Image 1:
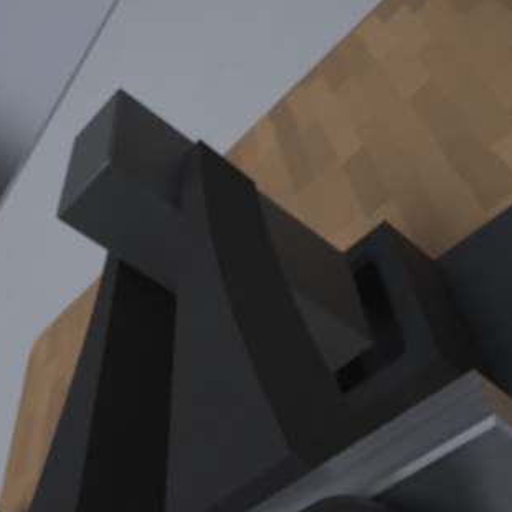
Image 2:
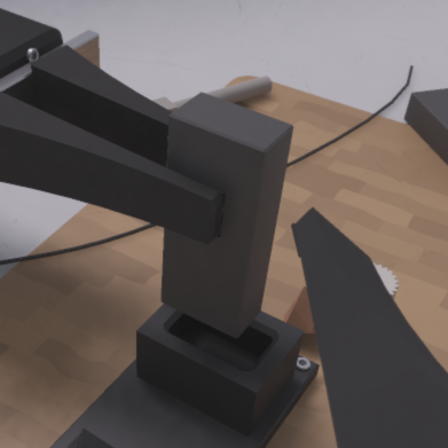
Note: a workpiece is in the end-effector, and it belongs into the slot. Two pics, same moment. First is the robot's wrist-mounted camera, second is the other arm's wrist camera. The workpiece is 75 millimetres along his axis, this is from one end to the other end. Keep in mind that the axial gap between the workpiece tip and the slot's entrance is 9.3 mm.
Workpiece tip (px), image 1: [332, 316]
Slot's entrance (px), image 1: [353, 319]
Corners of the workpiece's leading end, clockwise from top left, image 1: [299, 294], [345, 257], [372, 344], [318, 383]
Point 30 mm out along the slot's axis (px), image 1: [271, 259]
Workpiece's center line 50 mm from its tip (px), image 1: [178, 209]
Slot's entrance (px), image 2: [221, 331]
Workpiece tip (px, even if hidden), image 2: [210, 307]
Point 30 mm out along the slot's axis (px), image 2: [228, 269]
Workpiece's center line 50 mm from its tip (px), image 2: [223, 191]
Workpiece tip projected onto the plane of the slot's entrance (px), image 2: [208, 324]
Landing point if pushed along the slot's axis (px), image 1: [357, 334]
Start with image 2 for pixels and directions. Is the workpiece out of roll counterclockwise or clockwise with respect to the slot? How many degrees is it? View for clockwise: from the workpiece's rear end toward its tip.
Counterclockwise, 0.5 deg
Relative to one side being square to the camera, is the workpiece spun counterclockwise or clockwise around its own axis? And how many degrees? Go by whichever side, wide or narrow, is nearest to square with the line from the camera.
Clockwise, 26.9 deg
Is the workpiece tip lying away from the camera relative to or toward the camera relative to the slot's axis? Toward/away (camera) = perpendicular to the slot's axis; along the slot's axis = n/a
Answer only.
Away
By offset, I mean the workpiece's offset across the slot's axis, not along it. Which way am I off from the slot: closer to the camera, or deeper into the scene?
Deeper into the scene.
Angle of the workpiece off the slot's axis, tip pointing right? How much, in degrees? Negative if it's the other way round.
-0.5
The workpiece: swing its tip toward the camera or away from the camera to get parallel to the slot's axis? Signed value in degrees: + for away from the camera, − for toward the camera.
1.0
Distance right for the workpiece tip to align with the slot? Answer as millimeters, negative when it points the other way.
5
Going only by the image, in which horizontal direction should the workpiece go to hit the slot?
Rightward
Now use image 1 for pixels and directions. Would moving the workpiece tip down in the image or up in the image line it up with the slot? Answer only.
Up
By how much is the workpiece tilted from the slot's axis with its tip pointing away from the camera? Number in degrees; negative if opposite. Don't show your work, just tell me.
-0.5
